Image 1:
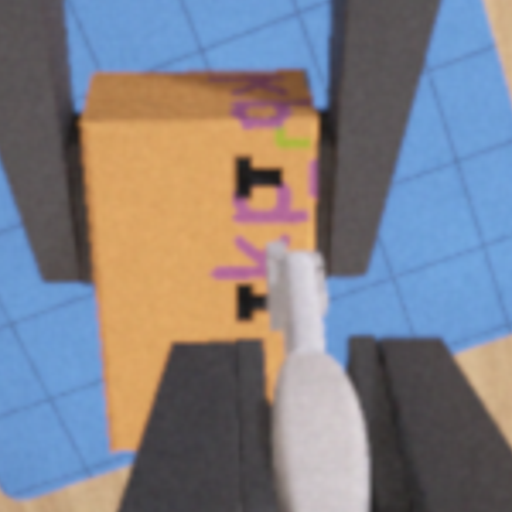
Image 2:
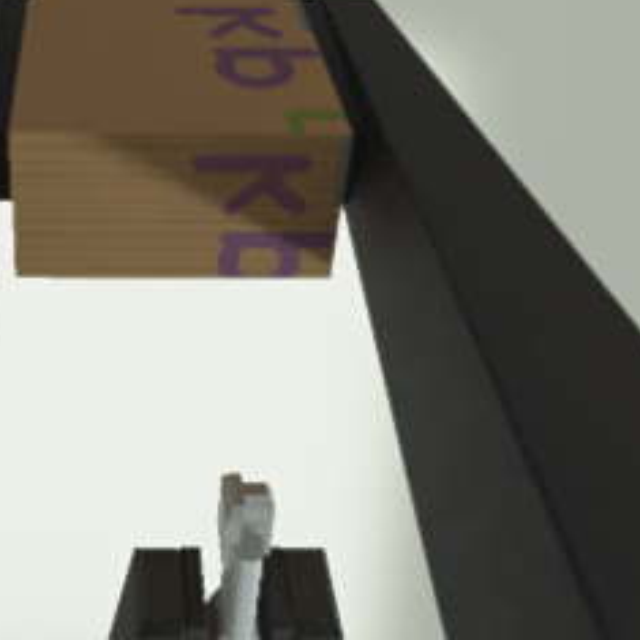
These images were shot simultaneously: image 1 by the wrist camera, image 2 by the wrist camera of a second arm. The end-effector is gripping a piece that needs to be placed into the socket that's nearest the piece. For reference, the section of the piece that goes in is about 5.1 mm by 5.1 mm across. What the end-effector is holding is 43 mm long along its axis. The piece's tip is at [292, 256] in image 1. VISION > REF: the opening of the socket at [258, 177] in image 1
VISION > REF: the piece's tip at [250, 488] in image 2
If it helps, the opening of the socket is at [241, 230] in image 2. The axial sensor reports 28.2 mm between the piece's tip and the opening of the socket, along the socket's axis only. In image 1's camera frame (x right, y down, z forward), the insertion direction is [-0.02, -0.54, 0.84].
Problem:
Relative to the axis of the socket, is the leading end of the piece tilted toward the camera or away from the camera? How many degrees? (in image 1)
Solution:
0 degrees
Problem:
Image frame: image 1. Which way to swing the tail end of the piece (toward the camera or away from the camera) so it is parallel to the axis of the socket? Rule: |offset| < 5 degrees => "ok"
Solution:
ok
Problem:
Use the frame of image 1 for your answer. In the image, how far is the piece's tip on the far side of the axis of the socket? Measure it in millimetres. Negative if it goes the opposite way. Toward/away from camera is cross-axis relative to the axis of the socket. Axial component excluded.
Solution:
-5.4
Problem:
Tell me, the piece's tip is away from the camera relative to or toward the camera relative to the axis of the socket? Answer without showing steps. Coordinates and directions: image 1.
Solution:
Toward
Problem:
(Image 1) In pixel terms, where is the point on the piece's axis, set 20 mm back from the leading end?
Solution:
[307, 380]
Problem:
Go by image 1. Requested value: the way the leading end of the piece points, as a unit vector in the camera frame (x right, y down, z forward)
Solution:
[-0.02, -0.54, 0.84]
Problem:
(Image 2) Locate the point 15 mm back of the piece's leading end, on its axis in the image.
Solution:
[239, 582]
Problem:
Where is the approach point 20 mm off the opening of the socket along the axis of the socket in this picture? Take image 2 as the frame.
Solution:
[226, 383]
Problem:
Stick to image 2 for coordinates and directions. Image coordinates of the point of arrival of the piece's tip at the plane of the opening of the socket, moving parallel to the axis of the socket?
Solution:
[274, 274]
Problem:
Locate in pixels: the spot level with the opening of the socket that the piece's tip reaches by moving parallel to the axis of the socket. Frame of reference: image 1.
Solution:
[278, 133]
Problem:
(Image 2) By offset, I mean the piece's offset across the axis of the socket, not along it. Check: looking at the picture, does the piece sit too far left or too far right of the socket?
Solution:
Too far right
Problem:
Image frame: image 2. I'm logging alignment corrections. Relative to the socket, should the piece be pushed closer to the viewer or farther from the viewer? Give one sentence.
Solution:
It should be pushed farther from the viewer.
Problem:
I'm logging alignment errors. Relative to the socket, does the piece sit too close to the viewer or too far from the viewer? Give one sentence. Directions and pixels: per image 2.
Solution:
It sits too close to the viewer.
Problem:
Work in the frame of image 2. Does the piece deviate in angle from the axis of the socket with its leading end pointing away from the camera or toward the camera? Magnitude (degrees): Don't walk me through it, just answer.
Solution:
0 degrees
